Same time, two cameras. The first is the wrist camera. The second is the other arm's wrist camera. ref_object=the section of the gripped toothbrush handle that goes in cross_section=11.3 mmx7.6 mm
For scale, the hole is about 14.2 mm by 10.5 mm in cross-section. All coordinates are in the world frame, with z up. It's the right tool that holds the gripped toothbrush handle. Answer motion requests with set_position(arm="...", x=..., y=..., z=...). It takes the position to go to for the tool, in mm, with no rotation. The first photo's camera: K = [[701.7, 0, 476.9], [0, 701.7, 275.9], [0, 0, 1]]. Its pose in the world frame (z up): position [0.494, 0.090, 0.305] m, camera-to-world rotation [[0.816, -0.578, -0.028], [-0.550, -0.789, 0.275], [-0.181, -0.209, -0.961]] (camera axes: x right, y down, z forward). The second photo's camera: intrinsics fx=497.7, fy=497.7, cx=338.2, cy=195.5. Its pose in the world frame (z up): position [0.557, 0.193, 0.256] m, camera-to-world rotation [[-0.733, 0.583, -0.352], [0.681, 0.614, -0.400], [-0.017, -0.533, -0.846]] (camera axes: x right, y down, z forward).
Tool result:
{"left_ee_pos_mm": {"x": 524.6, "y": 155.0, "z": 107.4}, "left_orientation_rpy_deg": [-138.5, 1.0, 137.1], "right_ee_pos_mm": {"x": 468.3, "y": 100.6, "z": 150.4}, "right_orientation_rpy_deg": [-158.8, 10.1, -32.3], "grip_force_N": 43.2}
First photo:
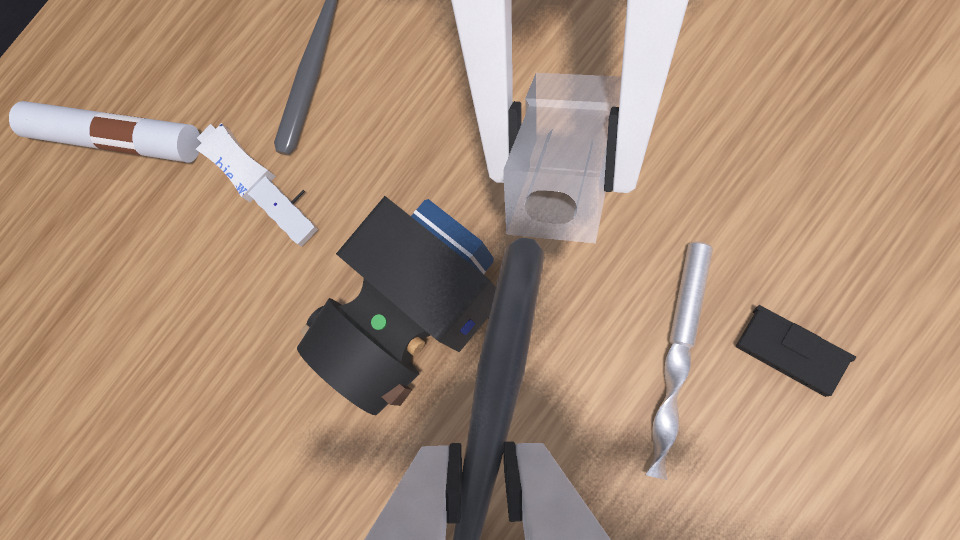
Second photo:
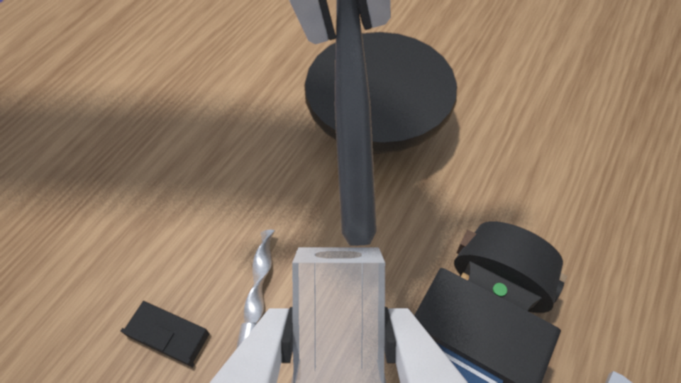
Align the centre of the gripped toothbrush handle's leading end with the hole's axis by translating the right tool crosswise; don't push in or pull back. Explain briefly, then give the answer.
Now at {"x": 468.3, "y": 100.6, "z": 150.4}
Move by {"x": 10.2, "y": 1.4, "z": 10.5}
x: 468.3 + 10.2 = 478.5
y: 100.6 + 1.4 = 102.0
z: 150.4 + 10.5 = 160.9
Answer: set_position(arm="right", x=478.5, y=102.0, z=160.9)

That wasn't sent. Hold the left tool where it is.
set_position(arm="left", x=524.6, y=155.0, z=107.4)
